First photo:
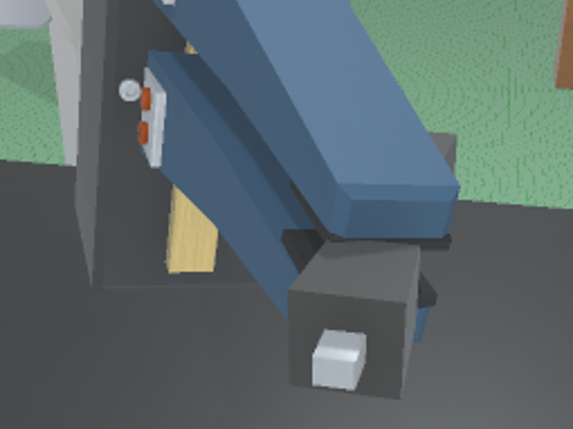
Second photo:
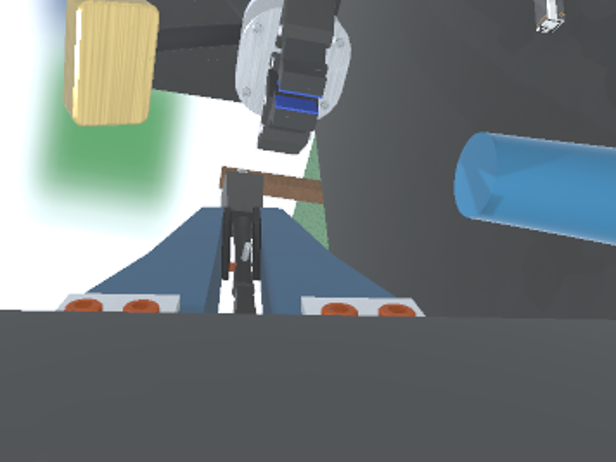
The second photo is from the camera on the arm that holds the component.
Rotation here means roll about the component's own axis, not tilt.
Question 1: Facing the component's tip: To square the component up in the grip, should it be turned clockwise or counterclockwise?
Clockwise
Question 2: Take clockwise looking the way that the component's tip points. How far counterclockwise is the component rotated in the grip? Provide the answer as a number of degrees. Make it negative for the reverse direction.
-9
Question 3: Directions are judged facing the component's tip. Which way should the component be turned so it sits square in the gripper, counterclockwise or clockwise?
Clockwise
